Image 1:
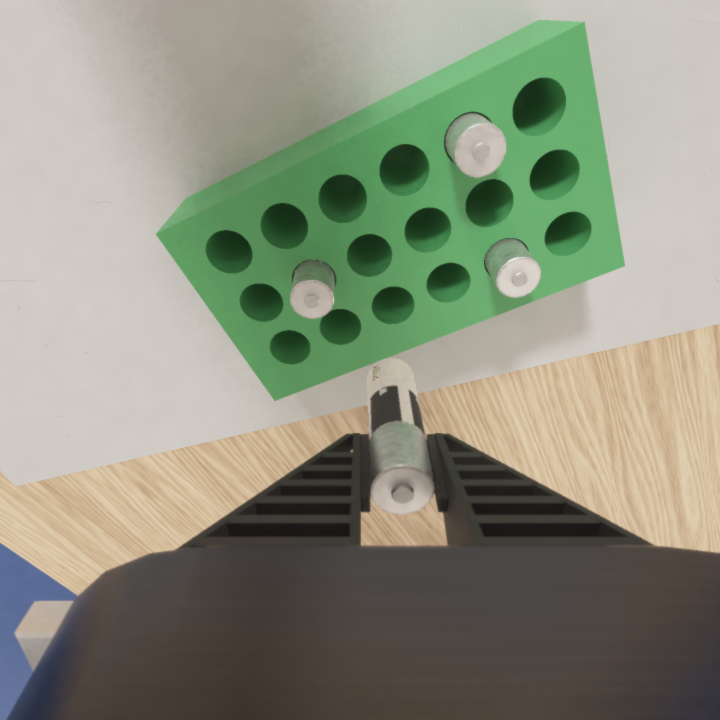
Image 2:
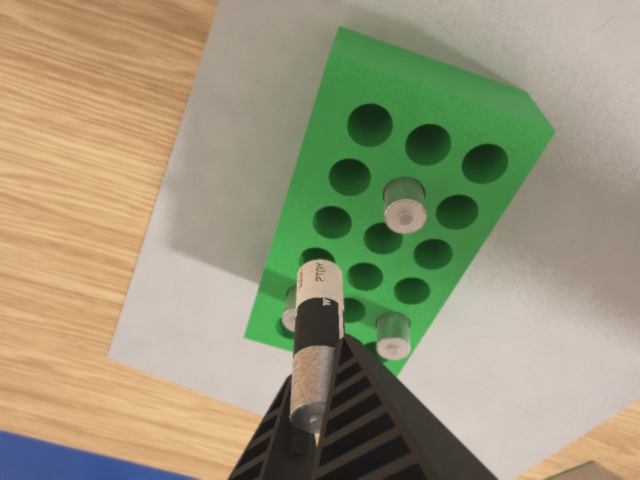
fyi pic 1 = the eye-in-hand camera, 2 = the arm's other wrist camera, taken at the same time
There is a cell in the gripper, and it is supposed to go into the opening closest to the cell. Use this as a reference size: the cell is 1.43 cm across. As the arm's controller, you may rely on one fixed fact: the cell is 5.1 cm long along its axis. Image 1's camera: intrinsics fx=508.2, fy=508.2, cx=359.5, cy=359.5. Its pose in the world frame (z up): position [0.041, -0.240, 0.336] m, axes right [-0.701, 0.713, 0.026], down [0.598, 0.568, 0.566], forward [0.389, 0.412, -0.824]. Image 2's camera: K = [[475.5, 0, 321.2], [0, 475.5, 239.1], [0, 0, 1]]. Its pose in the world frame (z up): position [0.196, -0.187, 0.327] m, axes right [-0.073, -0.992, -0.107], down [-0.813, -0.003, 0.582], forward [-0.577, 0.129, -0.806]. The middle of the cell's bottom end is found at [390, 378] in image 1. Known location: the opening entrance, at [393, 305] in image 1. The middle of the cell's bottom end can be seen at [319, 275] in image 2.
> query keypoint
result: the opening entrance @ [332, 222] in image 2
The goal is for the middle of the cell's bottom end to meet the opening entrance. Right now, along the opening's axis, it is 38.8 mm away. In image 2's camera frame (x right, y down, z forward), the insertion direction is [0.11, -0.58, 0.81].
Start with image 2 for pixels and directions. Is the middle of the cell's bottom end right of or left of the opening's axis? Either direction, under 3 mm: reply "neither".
neither
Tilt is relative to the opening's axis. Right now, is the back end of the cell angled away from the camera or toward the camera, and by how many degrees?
Away from the camera, 2.6 degrees
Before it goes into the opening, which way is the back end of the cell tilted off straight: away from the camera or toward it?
The back end is tilted 2.6° away from the camera.
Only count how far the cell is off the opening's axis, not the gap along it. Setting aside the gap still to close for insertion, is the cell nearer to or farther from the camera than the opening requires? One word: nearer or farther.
nearer
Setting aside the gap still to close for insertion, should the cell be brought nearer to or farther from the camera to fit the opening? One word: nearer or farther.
farther
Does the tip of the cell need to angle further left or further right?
Further right
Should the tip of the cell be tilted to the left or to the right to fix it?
The tip should be tilted to the right.
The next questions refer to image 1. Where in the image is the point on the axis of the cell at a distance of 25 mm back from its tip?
[395, 425]
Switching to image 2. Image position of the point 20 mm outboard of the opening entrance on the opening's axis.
[327, 253]
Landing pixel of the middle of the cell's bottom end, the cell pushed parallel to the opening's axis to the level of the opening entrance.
[330, 211]
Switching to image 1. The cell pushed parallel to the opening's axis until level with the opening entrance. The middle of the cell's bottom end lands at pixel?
[382, 315]
